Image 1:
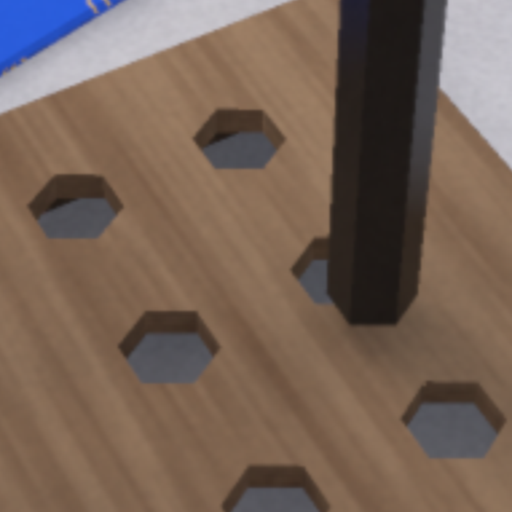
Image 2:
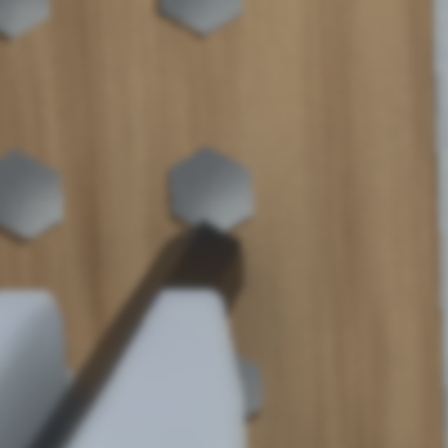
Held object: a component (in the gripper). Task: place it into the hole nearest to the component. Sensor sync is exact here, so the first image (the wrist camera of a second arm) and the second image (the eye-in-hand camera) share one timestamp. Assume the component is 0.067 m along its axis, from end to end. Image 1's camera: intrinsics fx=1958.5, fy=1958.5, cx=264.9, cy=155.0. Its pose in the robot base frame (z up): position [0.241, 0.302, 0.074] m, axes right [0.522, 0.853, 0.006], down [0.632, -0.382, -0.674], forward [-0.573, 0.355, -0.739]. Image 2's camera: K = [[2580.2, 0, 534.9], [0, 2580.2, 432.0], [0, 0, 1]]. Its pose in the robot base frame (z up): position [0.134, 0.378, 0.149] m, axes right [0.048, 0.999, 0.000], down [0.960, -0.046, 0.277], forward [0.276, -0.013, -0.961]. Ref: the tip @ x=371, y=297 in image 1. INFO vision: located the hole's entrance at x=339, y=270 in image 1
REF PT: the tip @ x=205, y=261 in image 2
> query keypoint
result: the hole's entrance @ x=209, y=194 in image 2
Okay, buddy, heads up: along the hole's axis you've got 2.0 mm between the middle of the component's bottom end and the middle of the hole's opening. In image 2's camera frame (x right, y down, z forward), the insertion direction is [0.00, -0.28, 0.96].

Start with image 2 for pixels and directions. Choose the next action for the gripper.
Shift the component 4.5 mm toward the top of the picture. Then push it straight in.
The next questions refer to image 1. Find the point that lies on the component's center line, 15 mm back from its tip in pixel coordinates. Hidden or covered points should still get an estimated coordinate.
x=382, y=151
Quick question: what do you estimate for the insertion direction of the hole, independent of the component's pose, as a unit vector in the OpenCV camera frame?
[-0.01, 0.67, 0.74]
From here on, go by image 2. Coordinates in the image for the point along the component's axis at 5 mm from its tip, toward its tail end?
x=197, y=276
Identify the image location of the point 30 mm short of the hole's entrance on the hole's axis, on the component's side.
x=149, y=286
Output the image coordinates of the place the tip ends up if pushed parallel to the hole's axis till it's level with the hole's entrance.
x=209, y=255
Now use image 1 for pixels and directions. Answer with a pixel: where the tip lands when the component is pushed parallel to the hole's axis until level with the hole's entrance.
x=370, y=315
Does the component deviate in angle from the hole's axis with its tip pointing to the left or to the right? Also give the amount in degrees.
0°
